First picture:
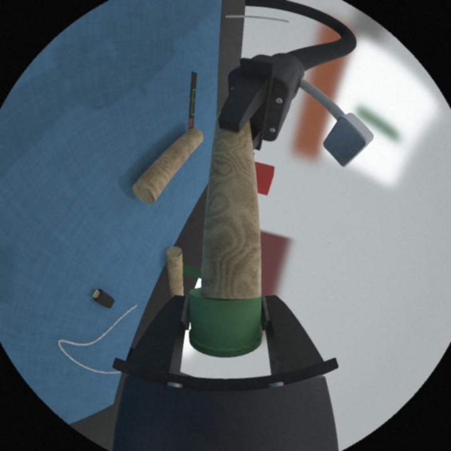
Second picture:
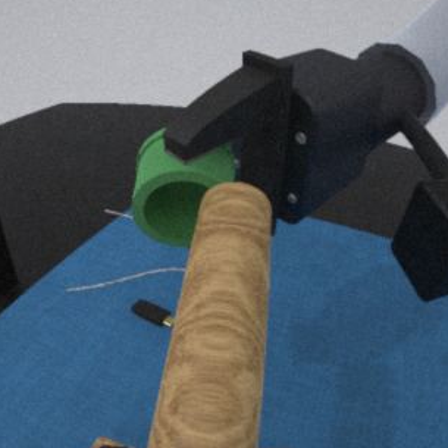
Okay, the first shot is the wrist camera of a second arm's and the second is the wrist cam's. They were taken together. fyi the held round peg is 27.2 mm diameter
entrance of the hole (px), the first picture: (225, 291)
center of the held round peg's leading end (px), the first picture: (230, 295)
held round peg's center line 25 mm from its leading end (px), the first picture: (231, 242)
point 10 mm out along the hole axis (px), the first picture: (225, 274)
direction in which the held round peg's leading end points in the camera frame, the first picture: [-0.03, 0.94, -0.35]
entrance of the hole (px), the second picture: (183, 212)
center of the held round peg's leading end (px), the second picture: (235, 210)
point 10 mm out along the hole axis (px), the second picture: (183, 231)
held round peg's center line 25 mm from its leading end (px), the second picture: (229, 259)
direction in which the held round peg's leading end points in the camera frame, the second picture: [0.16, -0.79, 0.59]
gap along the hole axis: 2 mm
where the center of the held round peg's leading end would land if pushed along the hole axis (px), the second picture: (235, 206)
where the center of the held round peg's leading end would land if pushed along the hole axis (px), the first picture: (230, 300)
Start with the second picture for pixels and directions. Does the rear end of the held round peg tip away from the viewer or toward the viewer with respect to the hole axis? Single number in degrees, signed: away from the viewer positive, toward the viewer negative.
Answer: -1.4
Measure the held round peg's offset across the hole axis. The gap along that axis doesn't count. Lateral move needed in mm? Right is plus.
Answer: -20 mm
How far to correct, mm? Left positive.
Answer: 20 mm
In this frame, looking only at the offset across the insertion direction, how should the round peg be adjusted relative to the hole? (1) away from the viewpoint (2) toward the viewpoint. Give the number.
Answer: 1
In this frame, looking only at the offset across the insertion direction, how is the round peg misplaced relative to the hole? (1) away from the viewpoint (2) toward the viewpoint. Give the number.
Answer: 2
